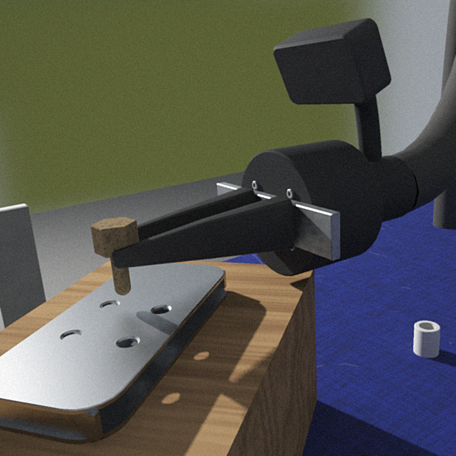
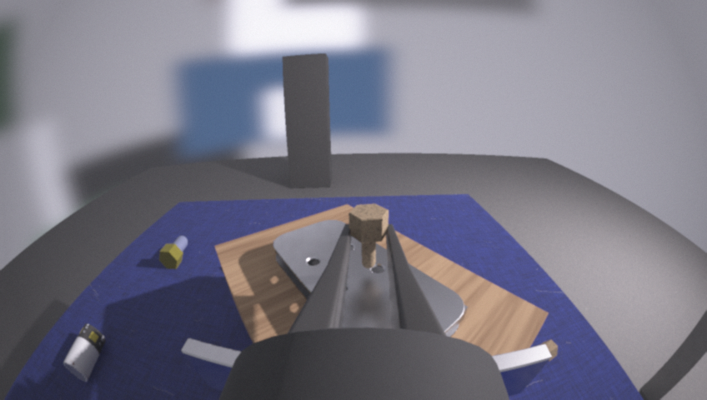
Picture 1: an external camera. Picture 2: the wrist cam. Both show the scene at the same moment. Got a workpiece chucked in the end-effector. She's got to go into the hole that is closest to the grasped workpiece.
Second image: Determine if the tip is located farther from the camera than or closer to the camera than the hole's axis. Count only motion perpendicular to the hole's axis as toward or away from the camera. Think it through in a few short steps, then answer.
The second image: tip at (368, 267), hole at (377, 268)
The first image: tip at (123, 294), hole at (109, 304)
Let g be the gap along the axis, d the offset away from the second image's camera, and s the offset to the right in the second image
s ≈ -5.7 mm
In the second image it looks 0.5 mm out along the axis: 0.79 g + 0.62 d + 0.01 s = 0.5
In the first image it looks 7.5 mm across the axis (right is positive): -0.97 d - 0.23 s = 7.5
Solving: g = 5.7 mm, d = -6.4 mm
Answer: Closer
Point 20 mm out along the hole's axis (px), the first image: (104, 268)
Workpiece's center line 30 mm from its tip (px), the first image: (115, 238)
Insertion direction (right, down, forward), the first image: [0.07, 0.96, 0.28]
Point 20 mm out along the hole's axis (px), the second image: (378, 242)
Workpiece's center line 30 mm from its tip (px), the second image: (368, 223)
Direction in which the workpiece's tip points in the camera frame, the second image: [0.01, 0.92, 0.39]
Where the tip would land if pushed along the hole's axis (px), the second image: (368, 274)
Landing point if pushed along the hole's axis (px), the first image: (125, 305)
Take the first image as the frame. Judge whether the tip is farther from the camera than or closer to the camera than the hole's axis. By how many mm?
Closer, 4.0 mm
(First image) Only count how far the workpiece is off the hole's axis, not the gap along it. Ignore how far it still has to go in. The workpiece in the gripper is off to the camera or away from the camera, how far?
To the camera, 4.0 mm.
